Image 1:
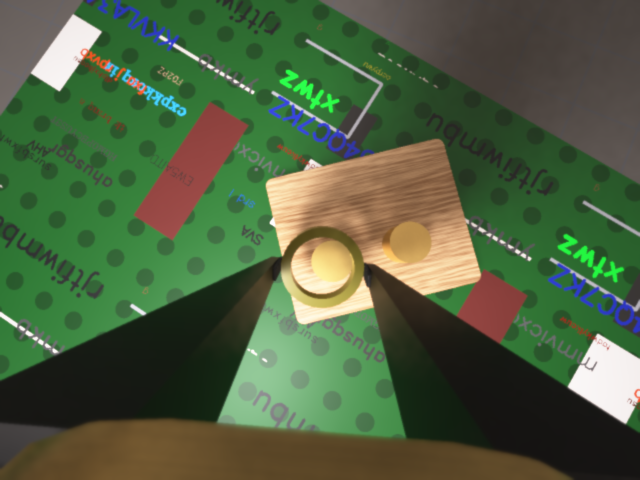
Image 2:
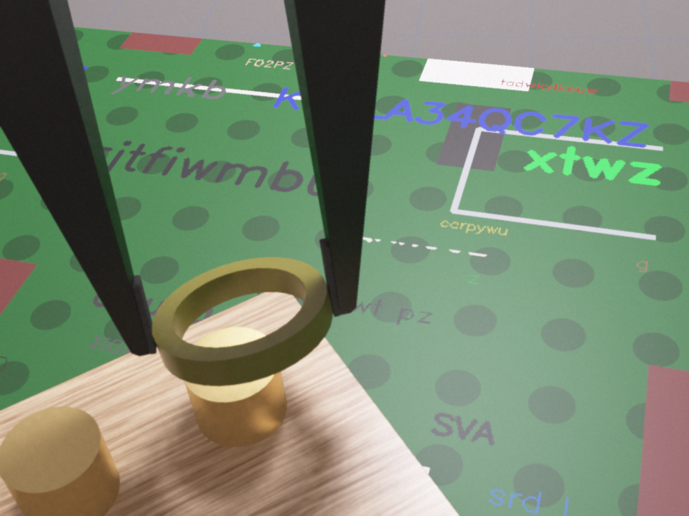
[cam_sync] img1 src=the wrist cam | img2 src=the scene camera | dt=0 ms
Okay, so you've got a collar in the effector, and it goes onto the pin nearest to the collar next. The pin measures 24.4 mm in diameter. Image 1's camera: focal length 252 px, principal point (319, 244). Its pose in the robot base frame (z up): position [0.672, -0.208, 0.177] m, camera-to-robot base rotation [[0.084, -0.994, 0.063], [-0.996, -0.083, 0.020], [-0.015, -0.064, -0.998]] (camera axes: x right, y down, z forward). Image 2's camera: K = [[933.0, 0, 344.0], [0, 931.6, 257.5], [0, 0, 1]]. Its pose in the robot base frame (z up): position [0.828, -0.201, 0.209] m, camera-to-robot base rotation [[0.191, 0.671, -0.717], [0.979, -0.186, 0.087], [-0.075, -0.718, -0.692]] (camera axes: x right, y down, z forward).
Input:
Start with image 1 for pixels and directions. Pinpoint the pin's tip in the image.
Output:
(332, 261)
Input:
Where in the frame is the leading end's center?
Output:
(322, 265)
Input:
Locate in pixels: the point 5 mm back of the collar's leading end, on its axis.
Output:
(322, 267)
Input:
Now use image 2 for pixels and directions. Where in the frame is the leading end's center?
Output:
(246, 330)
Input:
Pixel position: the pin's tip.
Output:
(230, 363)
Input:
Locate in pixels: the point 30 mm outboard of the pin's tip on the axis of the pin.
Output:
(209, 279)
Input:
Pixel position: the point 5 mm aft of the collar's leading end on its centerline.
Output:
(241, 314)
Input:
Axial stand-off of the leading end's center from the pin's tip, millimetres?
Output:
8.0 mm
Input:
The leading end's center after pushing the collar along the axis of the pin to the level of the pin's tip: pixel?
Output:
(251, 351)
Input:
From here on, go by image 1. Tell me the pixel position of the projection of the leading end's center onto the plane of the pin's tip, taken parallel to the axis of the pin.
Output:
(322, 264)
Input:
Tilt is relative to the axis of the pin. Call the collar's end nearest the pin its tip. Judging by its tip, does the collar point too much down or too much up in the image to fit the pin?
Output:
up
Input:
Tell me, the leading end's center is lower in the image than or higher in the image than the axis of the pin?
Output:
Lower
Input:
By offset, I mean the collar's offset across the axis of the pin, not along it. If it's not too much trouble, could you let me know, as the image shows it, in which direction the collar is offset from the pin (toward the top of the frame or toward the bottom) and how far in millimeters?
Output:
Toward the bottom of the frame, 2.1 mm
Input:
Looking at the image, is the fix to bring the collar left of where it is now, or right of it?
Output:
The fix is to bring it right.
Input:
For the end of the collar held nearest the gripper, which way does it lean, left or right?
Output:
right
